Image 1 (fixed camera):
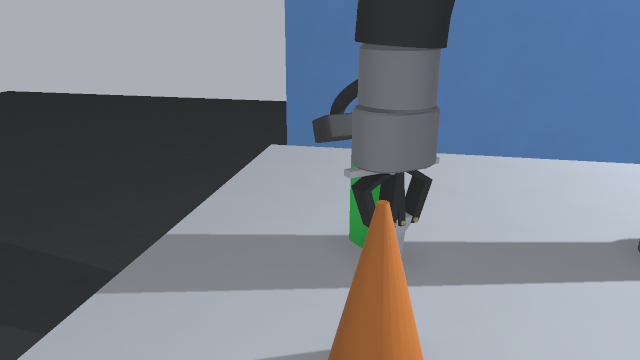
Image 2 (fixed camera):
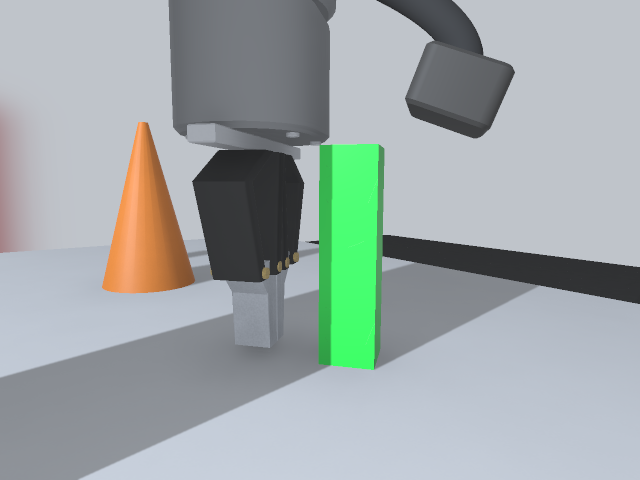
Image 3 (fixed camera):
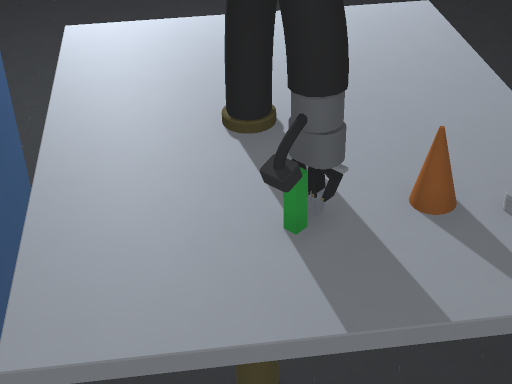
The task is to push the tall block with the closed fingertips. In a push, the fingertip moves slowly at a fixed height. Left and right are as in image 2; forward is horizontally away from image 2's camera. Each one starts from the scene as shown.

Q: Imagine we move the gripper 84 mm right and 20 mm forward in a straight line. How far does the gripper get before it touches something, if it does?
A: About 21 mm

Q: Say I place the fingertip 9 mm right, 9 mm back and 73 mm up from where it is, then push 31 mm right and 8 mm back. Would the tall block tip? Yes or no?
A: Yes

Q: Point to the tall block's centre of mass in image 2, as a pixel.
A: (352, 254)

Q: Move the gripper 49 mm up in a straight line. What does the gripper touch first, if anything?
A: Nothing

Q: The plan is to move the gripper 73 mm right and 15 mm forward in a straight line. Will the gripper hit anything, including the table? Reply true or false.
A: true

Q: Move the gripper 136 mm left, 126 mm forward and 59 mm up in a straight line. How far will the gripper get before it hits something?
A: About 142 mm
